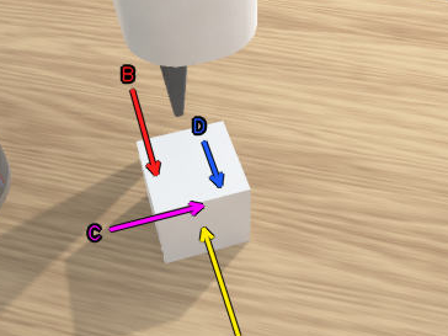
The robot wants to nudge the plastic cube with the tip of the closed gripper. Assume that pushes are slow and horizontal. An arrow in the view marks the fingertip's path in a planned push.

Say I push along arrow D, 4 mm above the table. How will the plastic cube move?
It slides, and turns clockwise by about 20° (seen from above).

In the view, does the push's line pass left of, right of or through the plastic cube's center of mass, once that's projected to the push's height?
Right of it

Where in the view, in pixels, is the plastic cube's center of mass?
[194, 192]

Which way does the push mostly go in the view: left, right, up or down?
down
